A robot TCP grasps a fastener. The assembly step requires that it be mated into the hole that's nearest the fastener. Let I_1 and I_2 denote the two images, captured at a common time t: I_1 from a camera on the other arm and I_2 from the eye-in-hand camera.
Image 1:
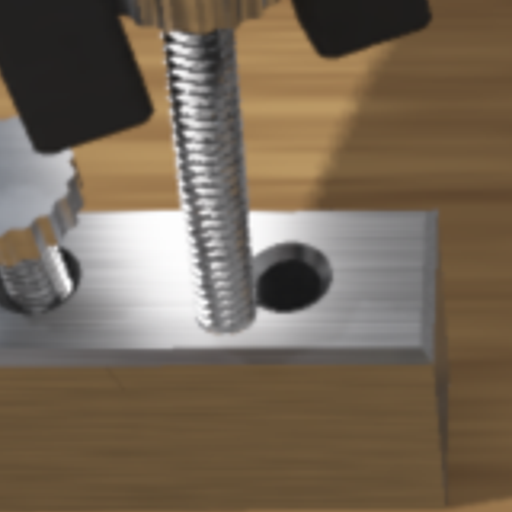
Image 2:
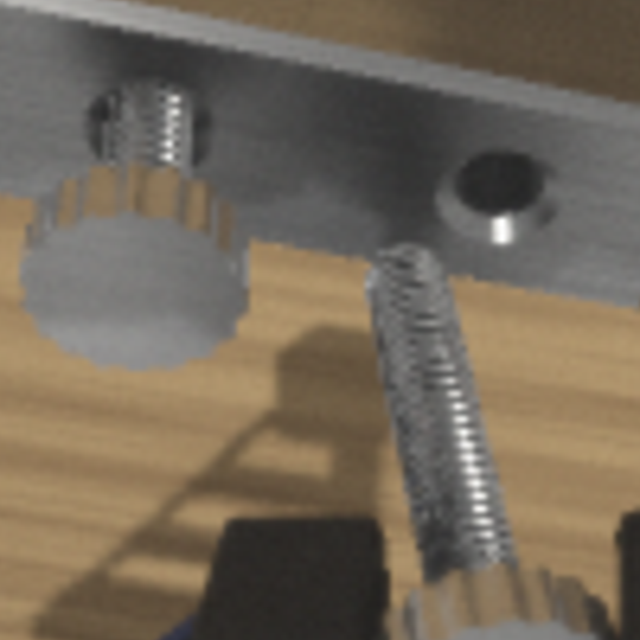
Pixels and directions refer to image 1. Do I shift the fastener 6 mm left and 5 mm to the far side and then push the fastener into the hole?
No. That move goes the wrong way. Tilt the fastener's rear end 6° left and 10° to the near side, pivoting on its tip. Shift the fastener 6 mm right and 5 mm to the far side. Then push it straight in.
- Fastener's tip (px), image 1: (226, 315)
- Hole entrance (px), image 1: (287, 277)
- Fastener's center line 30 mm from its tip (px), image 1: (199, 45)
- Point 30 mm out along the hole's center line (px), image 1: (243, 55)
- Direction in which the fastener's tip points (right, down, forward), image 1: [-0.07, 0.69, 0.72]
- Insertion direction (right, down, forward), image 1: [-0.01, 0.55, 0.84]
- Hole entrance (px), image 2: (500, 196)
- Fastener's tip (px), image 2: (405, 277)
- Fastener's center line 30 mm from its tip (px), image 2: (473, 581)
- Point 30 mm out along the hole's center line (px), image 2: (527, 548)
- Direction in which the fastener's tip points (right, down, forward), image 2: [-0.22, -0.59, 0.78]
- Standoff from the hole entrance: 3 mm
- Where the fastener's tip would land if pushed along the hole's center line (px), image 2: (404, 249)
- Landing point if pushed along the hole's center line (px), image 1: (230, 332)
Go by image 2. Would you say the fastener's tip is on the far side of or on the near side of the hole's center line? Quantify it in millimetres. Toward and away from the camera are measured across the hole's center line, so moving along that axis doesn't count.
Far side, 5 mm
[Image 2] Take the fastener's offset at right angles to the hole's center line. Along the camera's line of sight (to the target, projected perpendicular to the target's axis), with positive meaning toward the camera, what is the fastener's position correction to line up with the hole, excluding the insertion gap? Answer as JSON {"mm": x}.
{"mm": 5}
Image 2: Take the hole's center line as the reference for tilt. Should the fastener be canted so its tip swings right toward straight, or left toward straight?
Right
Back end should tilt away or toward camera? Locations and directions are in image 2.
away
